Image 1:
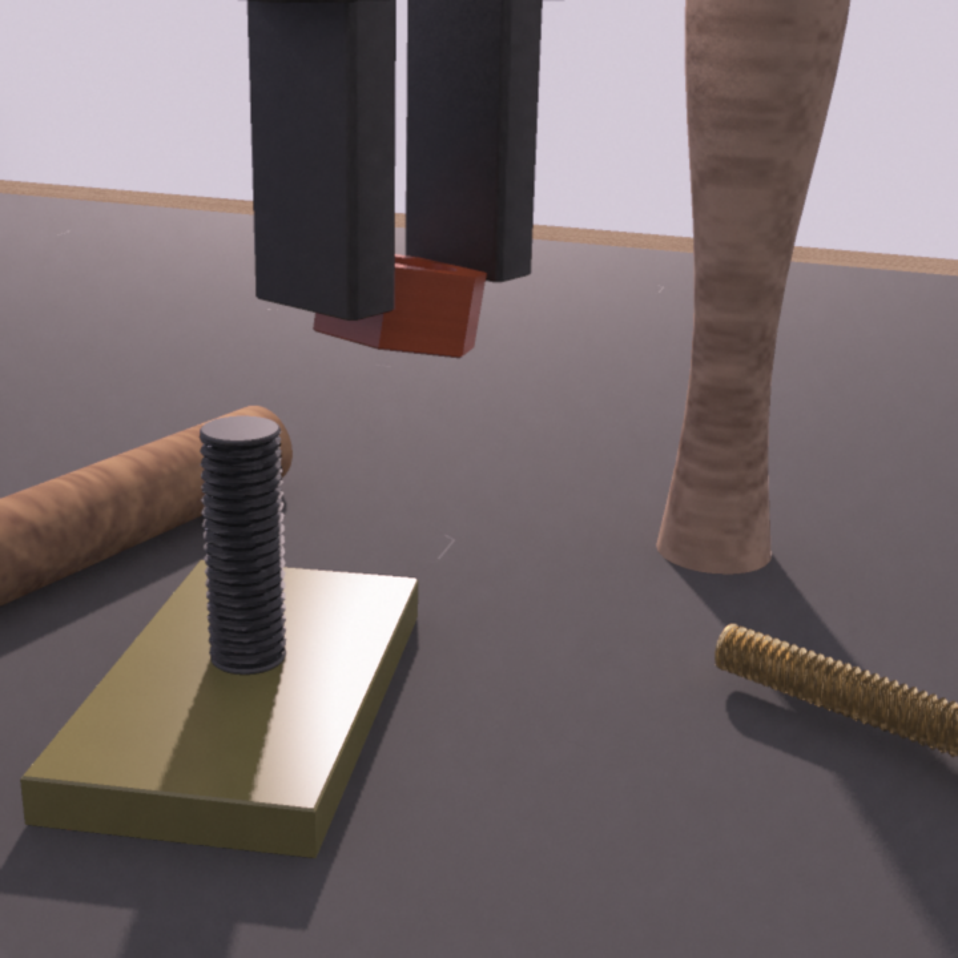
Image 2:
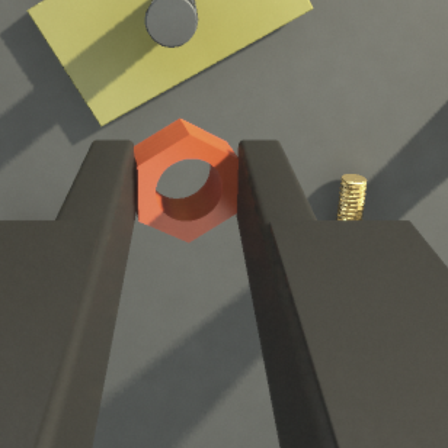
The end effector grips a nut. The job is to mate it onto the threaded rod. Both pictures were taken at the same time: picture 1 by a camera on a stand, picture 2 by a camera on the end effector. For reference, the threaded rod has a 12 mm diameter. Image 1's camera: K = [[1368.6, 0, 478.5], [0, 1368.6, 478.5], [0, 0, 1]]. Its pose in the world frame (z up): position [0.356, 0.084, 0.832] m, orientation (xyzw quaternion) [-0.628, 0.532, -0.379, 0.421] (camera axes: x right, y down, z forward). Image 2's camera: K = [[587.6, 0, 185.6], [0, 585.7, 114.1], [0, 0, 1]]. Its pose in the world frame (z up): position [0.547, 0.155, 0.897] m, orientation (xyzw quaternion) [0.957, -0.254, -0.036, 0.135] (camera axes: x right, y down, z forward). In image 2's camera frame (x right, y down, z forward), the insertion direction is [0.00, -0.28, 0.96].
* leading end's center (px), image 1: (395,340)
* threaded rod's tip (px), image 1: (240,427)
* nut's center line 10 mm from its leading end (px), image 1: (407,263)
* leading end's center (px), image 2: (179,169)
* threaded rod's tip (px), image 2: (171,21)
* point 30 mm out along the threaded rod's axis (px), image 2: (167,43)
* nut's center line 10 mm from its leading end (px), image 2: (189,189)
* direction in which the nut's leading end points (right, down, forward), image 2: [-0.19, -0.29, 0.94]
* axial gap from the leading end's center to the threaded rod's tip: 17.8 mm
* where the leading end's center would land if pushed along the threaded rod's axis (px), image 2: (180,141)
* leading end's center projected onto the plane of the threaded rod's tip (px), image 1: (394,470)
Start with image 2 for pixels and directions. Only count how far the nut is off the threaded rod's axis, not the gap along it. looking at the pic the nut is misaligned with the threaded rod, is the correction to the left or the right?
to the left
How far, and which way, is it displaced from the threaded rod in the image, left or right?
1.9 mm right
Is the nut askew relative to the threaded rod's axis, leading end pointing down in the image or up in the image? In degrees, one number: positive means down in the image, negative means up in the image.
-1
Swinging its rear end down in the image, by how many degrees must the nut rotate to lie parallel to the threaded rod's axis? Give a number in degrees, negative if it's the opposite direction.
-1
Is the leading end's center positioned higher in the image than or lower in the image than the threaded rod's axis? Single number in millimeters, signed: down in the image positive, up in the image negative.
+27.9
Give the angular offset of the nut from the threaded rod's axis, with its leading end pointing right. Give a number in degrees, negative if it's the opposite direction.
-11
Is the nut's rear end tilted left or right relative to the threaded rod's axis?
right
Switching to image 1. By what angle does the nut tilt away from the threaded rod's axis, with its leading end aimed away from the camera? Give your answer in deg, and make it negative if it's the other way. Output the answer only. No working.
-7
